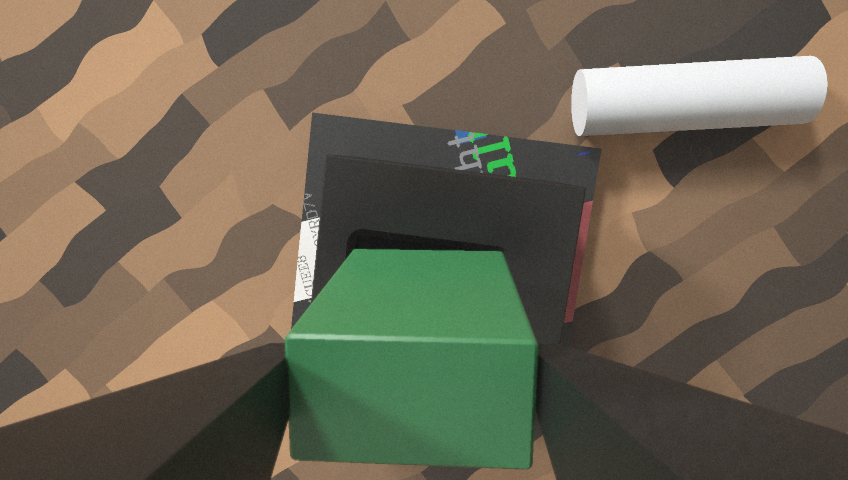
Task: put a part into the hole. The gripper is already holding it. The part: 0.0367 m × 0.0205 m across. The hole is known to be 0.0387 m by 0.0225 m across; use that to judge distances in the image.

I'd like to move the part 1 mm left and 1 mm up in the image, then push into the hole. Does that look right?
Not yet. That move goes the wrong way. Tilt the part's tail end 4 degrees up in the image, pivoting on its tip. Roll it 7 degrees clockwise, as seen from its tail end. Move the part 1 mm left and 1 mm down in the image. Then slide it straight in.
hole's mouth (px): [424, 287]
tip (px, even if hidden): [427, 290]
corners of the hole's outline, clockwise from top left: [355, 235], [503, 254], [491, 338], [346, 319]
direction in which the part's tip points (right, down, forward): [0.07, -0.20, 0.98]
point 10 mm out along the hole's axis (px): [423, 296]
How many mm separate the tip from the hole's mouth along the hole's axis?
Unclear when looking along the axis: roughly 2 to 18 mm. A look from the side would settle it.
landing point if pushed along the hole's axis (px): [427, 282]
